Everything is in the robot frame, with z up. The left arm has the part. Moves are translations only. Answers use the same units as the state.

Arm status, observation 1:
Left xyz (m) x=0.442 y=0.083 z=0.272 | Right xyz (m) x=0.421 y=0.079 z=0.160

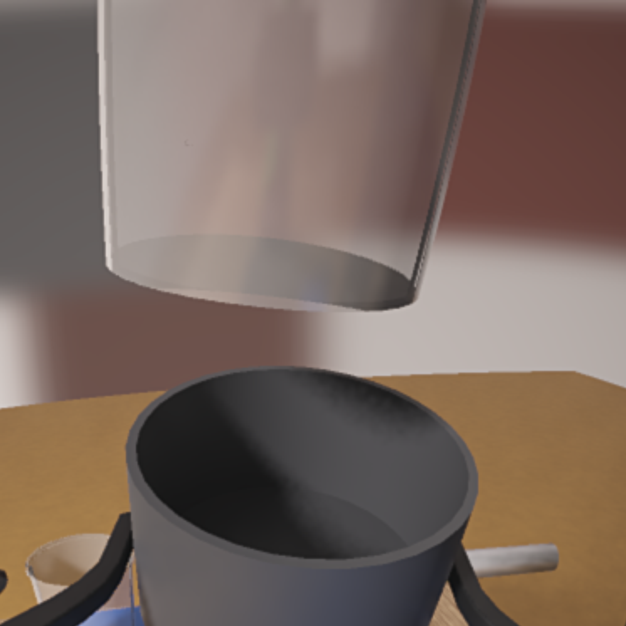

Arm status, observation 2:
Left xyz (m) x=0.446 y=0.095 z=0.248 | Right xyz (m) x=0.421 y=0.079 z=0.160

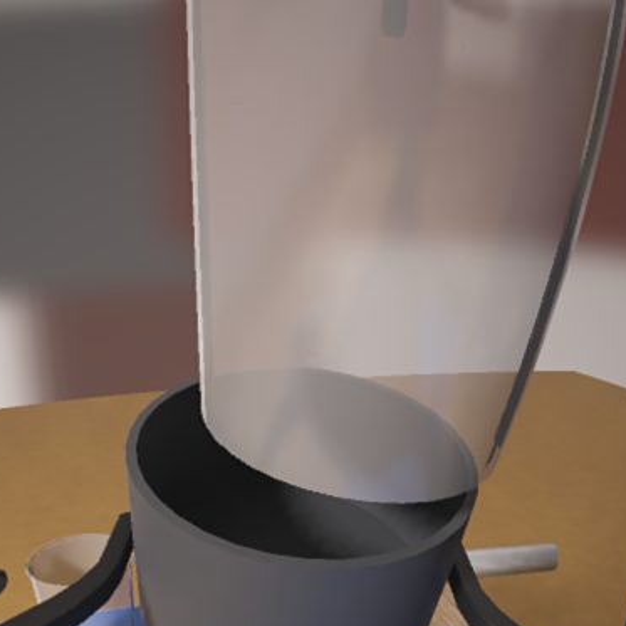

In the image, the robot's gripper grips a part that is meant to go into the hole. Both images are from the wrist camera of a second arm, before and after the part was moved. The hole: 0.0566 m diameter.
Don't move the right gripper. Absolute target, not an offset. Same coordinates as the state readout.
x=0.421 y=0.079 z=0.160
